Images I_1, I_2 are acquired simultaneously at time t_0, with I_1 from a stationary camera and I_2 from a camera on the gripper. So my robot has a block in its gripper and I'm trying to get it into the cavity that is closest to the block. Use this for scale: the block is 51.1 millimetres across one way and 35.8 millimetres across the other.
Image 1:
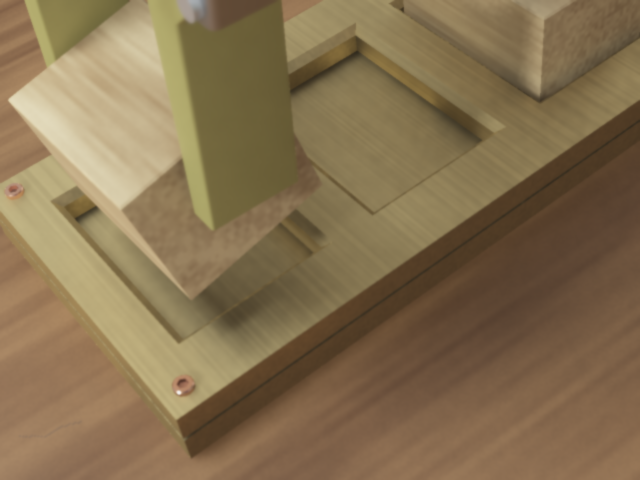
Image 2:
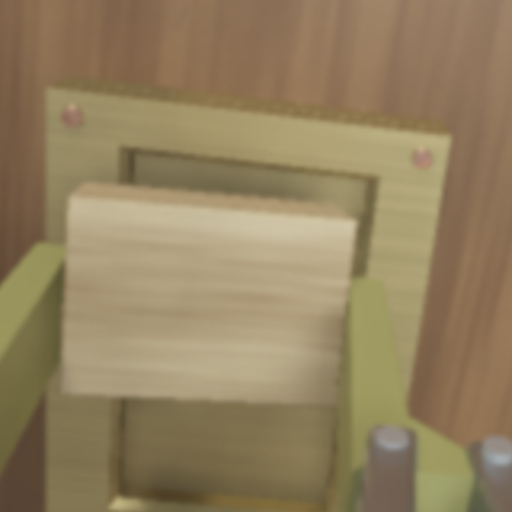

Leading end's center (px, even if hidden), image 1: [194, 187]
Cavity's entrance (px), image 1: [186, 220]
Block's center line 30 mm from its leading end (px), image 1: [129, 92]
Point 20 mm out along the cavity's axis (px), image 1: [168, 159]
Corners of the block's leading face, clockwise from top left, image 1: [82, 188], [196, 93], [320, 186], [193, 298]
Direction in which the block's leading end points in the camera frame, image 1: [0.35, 0.59, 0.73]
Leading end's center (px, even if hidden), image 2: [206, 277]
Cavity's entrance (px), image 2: [243, 249]
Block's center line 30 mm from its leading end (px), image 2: [209, 306]
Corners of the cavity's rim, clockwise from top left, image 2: [128, 155], [370, 183], [349, 335], [122, 312]
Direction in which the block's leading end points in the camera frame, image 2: [-0.19, -0.19, 0.96]
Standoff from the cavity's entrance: 15 mm
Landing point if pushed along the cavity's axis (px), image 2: [214, 252]
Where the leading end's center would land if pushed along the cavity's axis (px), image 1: [207, 232]

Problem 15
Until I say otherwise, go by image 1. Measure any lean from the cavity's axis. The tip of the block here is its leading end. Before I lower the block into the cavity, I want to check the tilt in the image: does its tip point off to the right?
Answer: Yes

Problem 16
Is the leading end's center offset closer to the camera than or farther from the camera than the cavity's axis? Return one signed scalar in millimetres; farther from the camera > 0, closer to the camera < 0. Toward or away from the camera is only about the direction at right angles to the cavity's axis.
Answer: -5

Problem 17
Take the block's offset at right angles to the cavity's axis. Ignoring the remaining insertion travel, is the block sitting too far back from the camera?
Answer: No.
